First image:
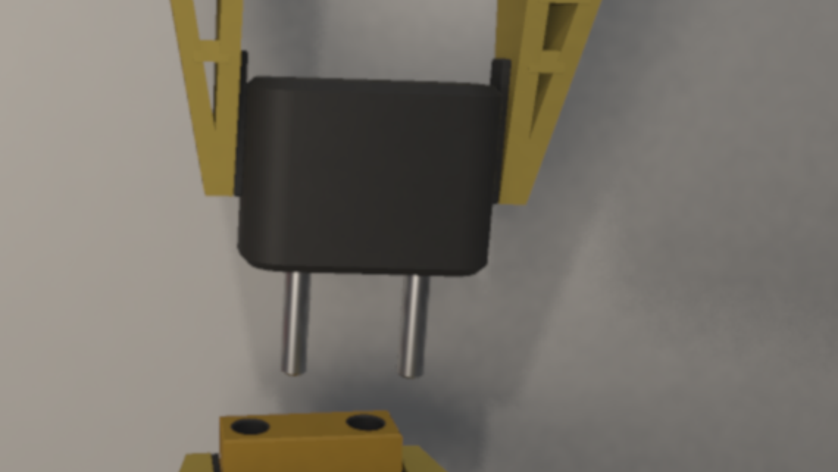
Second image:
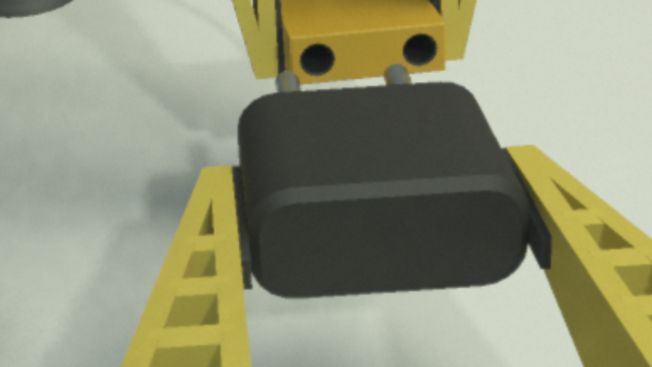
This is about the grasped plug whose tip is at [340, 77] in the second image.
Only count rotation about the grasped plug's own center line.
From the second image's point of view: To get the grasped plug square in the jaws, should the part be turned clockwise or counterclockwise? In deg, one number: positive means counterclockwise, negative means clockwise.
0
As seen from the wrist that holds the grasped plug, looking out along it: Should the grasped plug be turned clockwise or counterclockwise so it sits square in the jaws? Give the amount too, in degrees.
0°
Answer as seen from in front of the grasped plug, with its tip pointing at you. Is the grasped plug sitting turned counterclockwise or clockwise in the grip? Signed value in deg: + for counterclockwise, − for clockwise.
0
